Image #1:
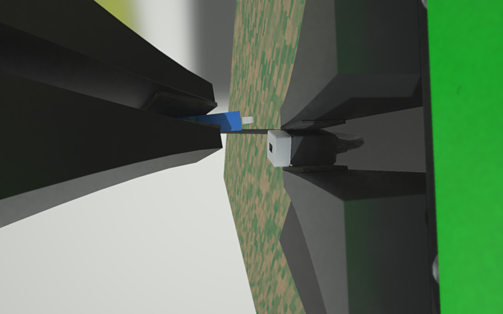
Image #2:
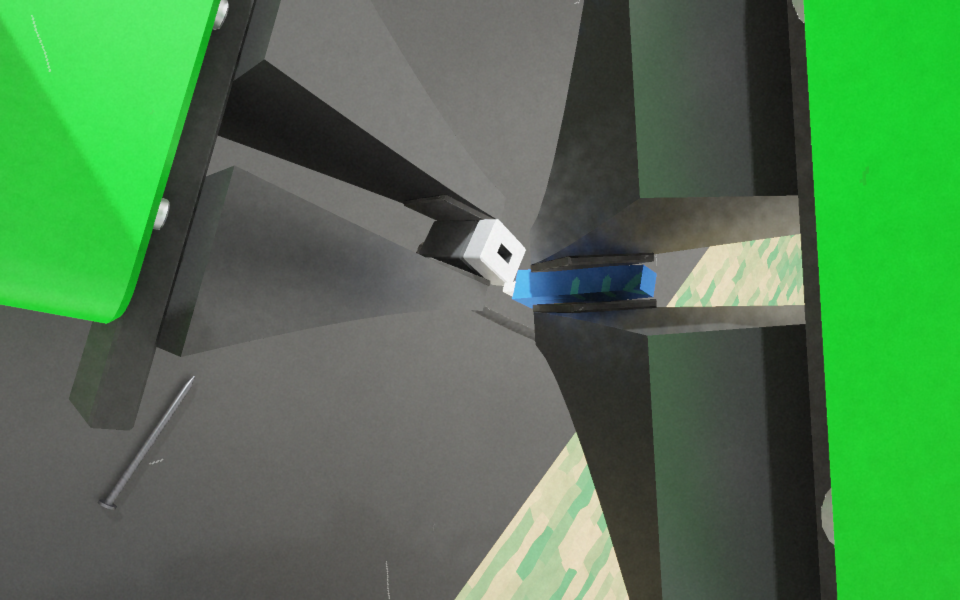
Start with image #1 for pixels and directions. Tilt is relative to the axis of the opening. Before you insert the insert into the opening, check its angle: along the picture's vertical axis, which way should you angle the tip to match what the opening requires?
Down
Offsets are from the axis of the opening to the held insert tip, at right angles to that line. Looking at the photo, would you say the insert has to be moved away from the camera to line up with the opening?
Yes
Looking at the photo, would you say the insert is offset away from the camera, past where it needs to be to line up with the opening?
No
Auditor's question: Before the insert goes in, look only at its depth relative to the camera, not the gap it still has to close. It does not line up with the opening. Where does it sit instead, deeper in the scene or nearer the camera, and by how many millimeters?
Nearer the camera, 4 mm
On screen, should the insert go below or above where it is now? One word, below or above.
below
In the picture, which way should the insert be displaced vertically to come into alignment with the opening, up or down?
Down
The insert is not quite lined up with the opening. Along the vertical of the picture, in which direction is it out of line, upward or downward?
Upward
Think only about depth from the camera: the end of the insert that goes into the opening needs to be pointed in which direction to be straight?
Toward the camera
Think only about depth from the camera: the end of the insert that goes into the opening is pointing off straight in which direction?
Away from the camera
